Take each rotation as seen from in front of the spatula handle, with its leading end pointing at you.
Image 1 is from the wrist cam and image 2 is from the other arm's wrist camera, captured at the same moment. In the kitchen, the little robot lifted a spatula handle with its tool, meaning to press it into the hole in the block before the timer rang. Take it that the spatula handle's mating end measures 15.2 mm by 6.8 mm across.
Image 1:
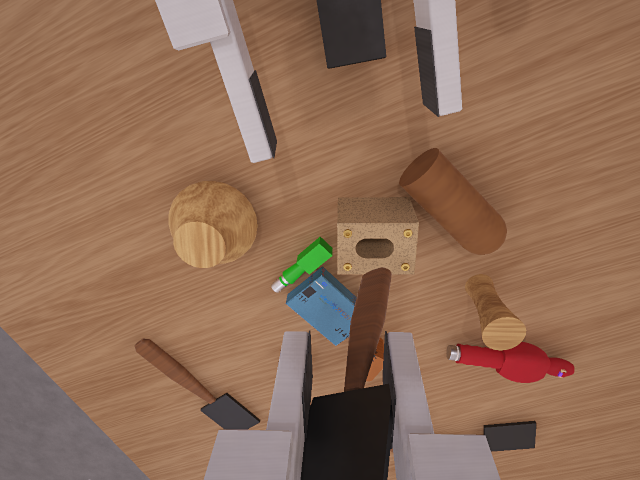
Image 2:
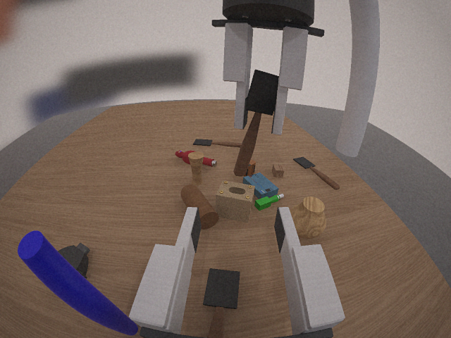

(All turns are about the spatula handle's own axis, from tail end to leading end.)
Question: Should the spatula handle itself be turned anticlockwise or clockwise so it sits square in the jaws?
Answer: Anticlockwise
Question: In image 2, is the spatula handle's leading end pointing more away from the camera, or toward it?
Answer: Away
